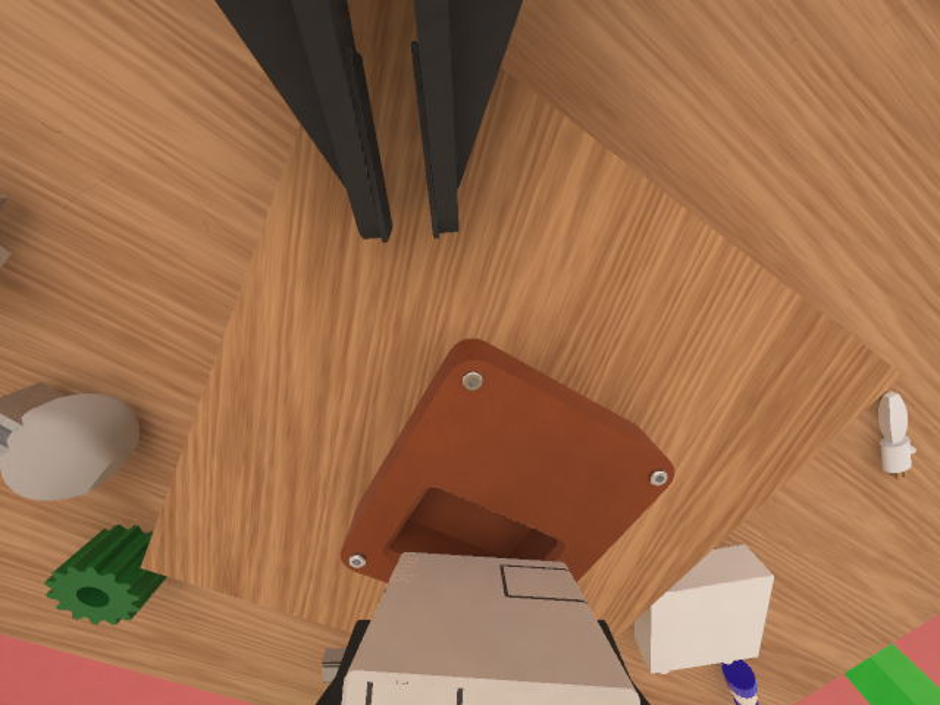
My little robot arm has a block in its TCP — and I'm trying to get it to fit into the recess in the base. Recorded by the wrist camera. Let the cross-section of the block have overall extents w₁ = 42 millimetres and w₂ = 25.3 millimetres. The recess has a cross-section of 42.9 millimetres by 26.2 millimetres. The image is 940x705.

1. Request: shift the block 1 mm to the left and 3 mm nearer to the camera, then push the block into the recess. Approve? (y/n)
No. Tilt the block's tail end 28° further from the camera, pivoting on its leading end. Roll it 26° clockwise, as seen from its tail end. Then make that move, and slide it straight in.
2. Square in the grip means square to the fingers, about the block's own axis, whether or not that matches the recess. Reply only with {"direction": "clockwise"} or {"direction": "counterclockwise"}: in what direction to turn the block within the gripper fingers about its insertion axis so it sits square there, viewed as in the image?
{"direction": "counterclockwise"}
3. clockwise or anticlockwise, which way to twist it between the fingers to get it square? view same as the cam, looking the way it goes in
anticlockwise
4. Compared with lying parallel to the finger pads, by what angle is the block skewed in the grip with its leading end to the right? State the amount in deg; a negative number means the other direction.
0
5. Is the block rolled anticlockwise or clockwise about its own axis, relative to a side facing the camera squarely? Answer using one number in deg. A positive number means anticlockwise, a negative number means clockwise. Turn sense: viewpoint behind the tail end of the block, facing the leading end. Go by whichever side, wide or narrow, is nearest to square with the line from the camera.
-6
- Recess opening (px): [475, 550]
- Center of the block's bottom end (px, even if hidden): [480, 609]
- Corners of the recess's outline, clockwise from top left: [430, 489], [562, 546], [512, 601], [386, 554]
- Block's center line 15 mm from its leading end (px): [482, 655]
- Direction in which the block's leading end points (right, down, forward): [0.00, 0.12, 0.99]
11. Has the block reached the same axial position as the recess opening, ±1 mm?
No
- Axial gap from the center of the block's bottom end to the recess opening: 15 mm
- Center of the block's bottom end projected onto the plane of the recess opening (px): [477, 556]
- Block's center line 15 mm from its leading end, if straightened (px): [485, 686]
